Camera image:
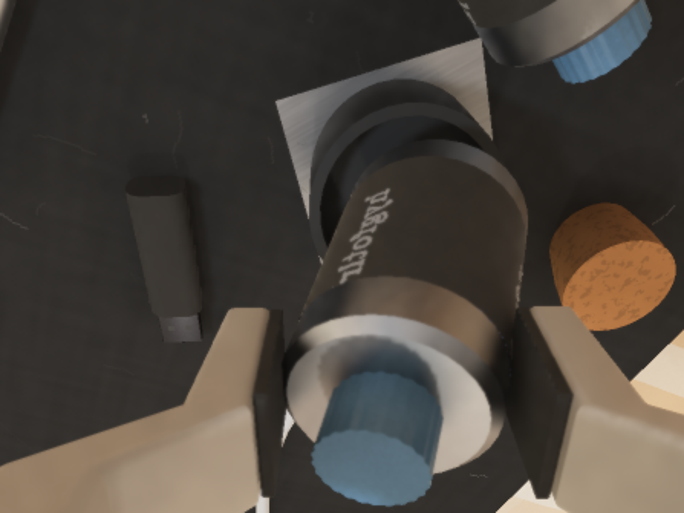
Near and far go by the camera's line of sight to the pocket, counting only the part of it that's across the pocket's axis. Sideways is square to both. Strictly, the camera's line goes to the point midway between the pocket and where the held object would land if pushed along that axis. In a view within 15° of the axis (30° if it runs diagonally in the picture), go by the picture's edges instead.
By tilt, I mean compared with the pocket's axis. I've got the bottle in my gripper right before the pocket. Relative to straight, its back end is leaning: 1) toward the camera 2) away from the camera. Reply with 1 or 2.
2
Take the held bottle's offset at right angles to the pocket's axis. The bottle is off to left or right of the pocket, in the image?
Right
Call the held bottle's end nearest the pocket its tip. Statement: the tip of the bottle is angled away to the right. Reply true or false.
true
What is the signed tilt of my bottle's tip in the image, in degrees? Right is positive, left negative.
20°
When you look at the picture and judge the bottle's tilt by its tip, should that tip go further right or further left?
The tip should go further left.
